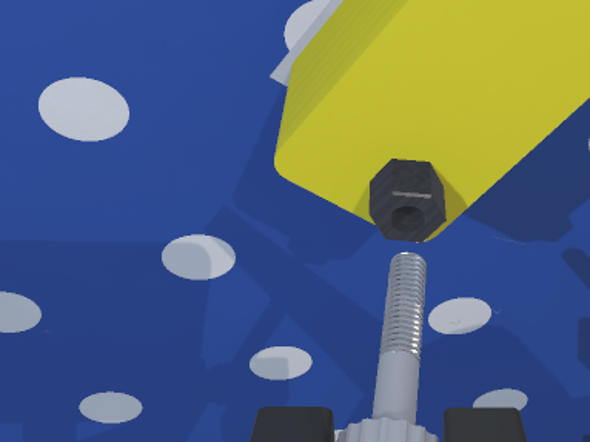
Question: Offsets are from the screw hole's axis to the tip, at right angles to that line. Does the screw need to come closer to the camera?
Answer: Yes.
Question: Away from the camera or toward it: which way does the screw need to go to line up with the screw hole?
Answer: toward
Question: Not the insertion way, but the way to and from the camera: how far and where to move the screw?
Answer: 1 mm closer to the camera
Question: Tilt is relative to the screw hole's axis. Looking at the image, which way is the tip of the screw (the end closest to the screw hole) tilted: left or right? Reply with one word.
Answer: right
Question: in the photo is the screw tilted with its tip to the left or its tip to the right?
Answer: right
